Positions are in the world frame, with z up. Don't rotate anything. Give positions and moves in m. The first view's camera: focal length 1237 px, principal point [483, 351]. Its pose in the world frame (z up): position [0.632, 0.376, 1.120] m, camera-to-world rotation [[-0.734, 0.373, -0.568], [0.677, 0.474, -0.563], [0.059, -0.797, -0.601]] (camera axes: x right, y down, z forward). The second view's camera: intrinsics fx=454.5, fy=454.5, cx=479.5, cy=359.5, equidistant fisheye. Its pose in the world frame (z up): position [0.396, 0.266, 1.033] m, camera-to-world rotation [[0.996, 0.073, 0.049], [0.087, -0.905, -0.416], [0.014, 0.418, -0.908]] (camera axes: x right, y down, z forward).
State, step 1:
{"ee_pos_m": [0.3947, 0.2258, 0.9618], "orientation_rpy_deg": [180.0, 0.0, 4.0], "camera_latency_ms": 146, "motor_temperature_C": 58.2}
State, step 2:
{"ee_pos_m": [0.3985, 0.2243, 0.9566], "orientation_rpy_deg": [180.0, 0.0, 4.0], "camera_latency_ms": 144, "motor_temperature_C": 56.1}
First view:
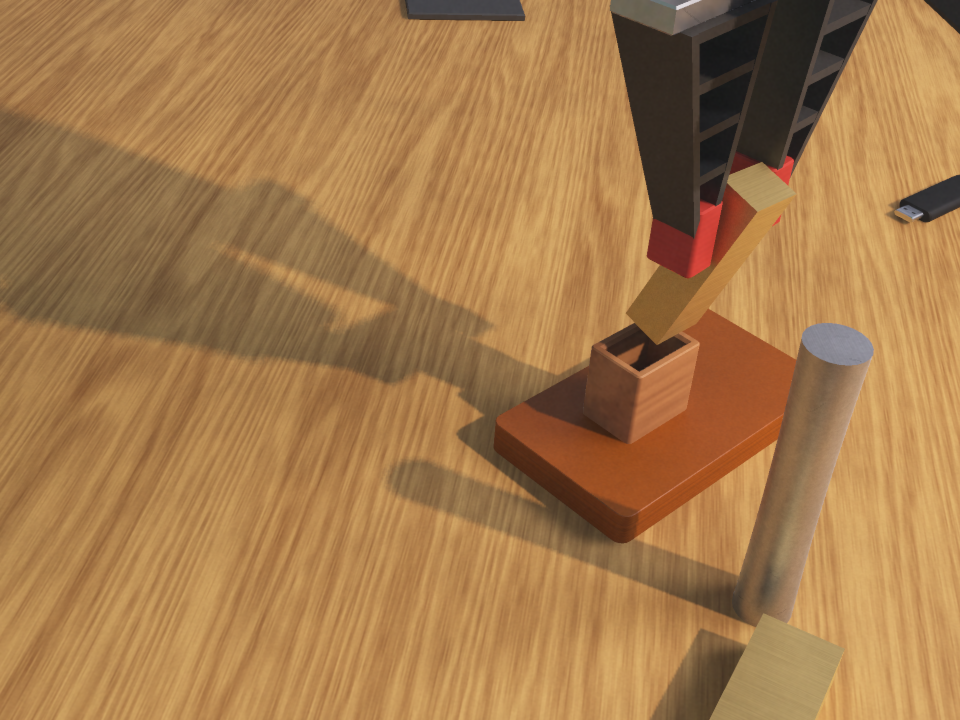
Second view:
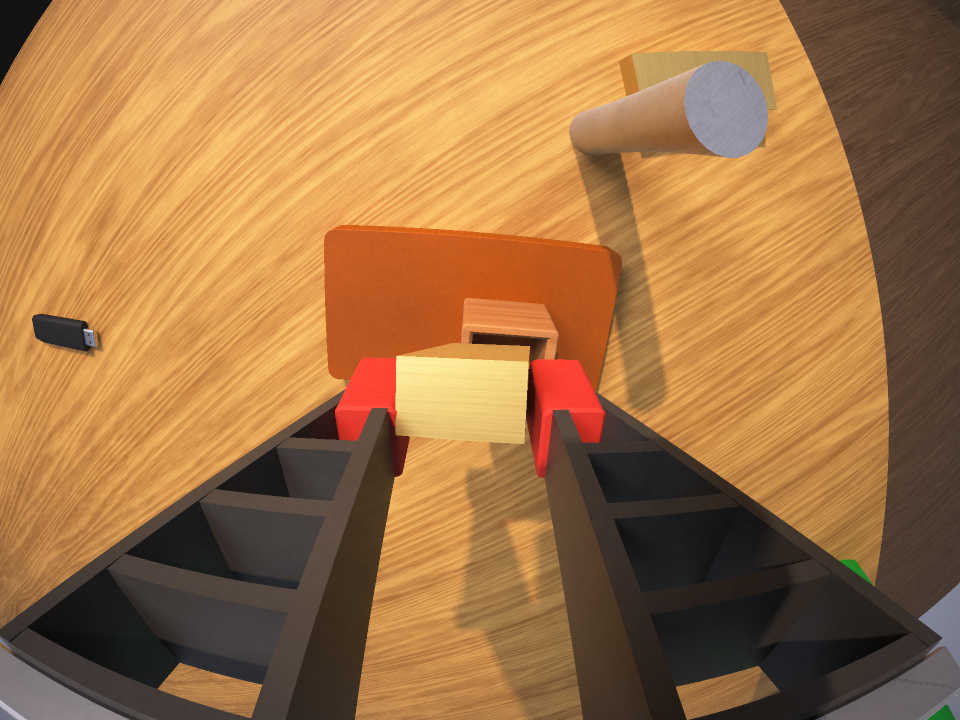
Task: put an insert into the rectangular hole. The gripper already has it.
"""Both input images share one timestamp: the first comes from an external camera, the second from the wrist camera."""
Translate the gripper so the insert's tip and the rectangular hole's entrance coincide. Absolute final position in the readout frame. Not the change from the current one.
[0.4034, 0.2243, 0.9503]
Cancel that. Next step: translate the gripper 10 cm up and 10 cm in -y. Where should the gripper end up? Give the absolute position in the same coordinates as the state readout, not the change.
[0.3985, 0.1243, 1.0566]
